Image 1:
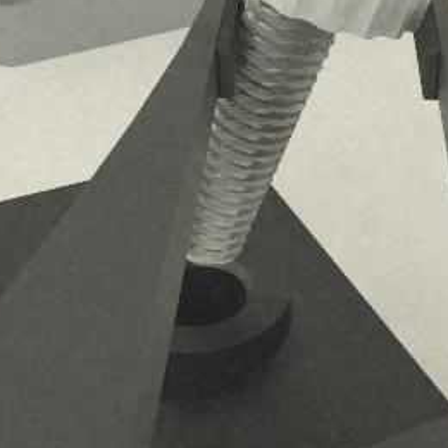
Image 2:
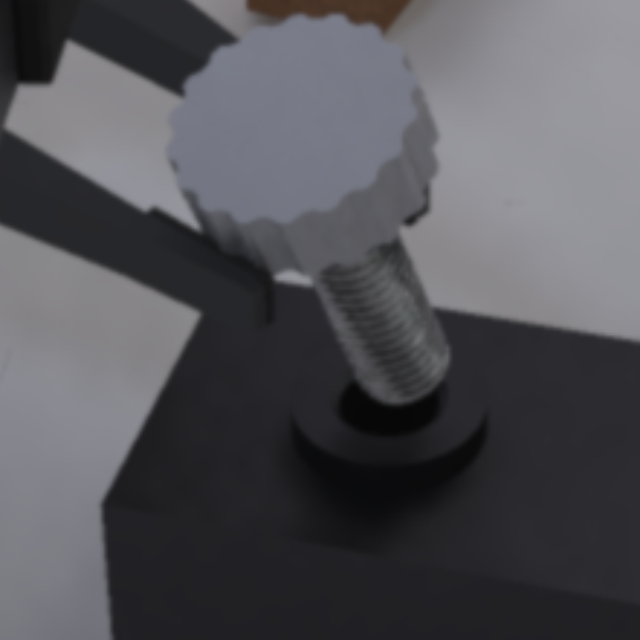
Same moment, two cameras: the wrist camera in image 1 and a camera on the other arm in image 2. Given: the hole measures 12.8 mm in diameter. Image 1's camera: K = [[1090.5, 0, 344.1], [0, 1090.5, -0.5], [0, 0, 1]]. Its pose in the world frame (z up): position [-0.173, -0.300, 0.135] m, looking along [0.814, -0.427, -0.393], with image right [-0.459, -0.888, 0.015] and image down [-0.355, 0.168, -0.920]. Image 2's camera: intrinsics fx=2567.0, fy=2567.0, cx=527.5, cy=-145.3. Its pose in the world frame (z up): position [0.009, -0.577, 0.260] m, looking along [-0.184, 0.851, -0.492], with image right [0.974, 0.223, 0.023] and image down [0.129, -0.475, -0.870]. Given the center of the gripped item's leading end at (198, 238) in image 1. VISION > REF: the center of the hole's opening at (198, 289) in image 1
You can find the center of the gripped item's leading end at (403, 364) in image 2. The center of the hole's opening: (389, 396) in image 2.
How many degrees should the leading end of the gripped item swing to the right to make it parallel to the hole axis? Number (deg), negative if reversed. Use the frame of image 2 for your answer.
-14

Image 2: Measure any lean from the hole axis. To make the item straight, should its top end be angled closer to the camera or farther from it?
It should be angled farther from the camera.

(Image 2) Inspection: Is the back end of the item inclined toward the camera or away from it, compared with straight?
The back end is inclined 16° toward the camera.

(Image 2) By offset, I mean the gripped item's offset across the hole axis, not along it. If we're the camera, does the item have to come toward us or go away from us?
away from us

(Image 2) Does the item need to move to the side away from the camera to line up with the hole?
Yes
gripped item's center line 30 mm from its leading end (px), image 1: (278, 50)
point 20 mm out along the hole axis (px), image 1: (193, 161)
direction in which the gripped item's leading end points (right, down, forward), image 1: [-0.38, 0.85, 0.36]
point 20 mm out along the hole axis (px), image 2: (388, 270)
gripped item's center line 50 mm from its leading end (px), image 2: (293, 120)
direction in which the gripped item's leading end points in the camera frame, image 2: [0.21, 0.68, 0.71]
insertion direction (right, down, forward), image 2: [-0.02, 0.87, 0.49]
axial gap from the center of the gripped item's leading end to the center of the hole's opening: 6.5 mm
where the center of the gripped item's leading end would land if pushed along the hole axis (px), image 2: (403, 404)
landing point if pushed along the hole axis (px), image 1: (200, 278)

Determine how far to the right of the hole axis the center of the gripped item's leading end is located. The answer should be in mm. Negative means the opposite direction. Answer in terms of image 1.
0.3

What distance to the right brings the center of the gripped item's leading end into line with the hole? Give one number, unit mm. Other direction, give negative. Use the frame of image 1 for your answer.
-0.3
